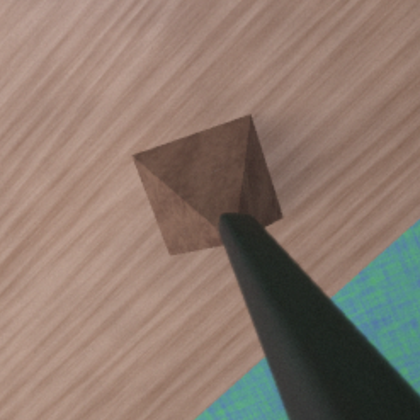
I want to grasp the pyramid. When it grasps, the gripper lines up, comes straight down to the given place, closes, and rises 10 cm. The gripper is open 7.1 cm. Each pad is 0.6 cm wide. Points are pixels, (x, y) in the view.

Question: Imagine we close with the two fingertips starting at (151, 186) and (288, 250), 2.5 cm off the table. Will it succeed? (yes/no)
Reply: no
